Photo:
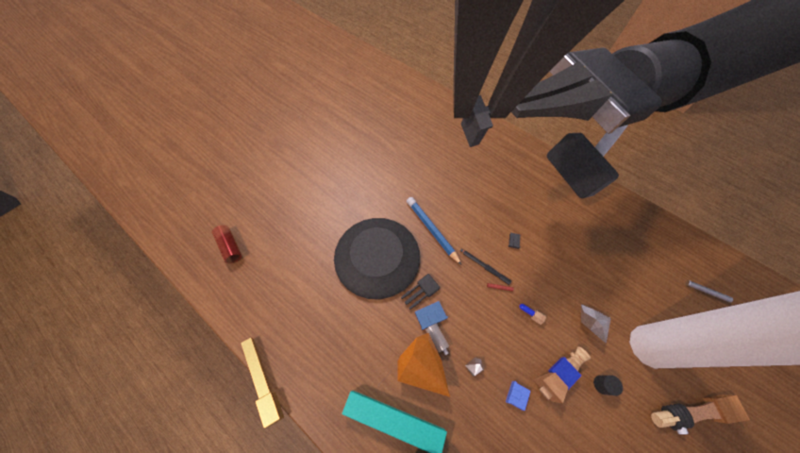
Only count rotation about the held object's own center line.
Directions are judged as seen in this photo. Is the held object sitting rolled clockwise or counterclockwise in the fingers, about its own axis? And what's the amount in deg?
Counterclockwise, 18°

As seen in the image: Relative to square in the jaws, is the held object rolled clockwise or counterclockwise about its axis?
Counterclockwise

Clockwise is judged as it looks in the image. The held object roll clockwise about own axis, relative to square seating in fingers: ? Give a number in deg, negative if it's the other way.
-18

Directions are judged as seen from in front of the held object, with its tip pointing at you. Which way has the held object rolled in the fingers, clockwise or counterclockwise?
Clockwise
